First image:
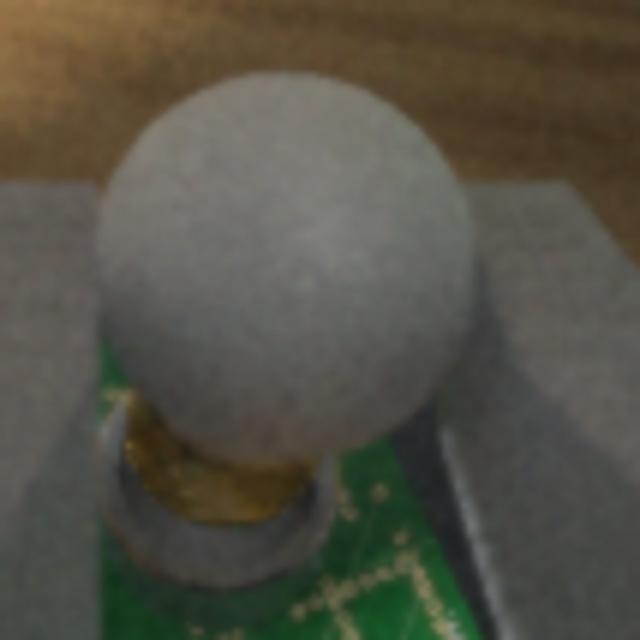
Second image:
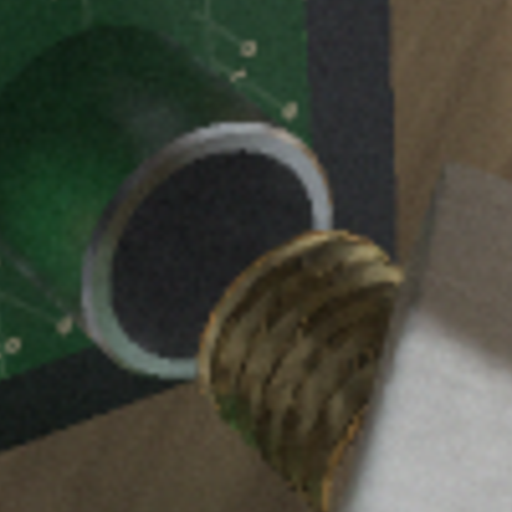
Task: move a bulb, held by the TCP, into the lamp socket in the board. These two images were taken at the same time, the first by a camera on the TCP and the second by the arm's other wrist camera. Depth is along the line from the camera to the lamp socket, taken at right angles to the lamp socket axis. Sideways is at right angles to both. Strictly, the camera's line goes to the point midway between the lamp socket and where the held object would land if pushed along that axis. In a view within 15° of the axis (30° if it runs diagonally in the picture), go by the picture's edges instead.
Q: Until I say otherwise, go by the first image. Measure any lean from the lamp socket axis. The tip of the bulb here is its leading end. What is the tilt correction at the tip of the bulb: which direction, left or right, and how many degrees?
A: Right, 6°
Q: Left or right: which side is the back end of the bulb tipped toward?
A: Right
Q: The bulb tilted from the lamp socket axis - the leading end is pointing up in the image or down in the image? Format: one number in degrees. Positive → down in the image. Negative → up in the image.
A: 6
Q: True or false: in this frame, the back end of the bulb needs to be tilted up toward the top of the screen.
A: False
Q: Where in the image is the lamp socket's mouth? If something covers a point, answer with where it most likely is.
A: [219, 467]
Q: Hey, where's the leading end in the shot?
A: [221, 435]
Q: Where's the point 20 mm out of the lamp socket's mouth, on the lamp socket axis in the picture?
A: [226, 382]
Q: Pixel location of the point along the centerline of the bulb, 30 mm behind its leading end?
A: [300, 218]
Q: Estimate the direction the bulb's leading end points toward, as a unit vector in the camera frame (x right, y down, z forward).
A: [-0.08, 0.52, 0.85]
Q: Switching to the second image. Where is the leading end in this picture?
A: [288, 320]
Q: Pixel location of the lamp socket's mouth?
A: [213, 256]
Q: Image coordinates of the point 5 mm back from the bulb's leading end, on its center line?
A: [345, 376]
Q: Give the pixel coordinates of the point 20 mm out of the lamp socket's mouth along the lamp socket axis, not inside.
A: [421, 444]
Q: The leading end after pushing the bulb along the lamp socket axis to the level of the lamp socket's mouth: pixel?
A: [216, 256]
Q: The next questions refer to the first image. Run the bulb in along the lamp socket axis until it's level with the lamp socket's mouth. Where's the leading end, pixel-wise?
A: [218, 464]
